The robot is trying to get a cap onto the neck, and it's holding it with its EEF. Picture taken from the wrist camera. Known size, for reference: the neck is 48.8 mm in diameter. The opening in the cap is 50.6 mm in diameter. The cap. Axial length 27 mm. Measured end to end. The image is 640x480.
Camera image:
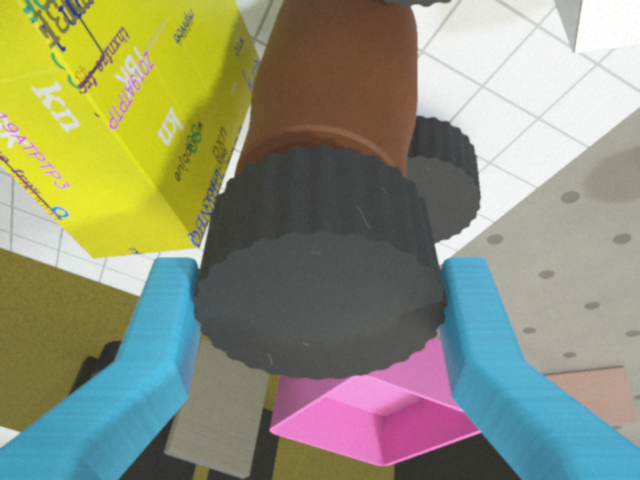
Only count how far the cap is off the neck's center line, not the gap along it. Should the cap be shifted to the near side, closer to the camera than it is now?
No
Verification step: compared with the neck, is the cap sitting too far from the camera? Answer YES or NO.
NO
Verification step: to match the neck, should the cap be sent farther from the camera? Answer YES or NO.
YES
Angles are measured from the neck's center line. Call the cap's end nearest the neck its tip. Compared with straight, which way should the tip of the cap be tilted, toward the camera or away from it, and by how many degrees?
Toward the camera, 4°
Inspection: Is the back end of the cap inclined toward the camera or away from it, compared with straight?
The back end is inclined 4° toward the camera.
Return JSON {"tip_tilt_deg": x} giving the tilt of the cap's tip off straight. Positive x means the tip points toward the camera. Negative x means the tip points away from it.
{"tip_tilt_deg": -4}
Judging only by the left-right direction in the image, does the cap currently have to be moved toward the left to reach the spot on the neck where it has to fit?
Yes
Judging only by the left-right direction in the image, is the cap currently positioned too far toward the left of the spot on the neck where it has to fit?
No
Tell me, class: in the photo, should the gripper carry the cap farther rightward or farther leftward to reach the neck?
It should carry it farther leftward.
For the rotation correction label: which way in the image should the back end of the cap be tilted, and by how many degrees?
Left, 7°
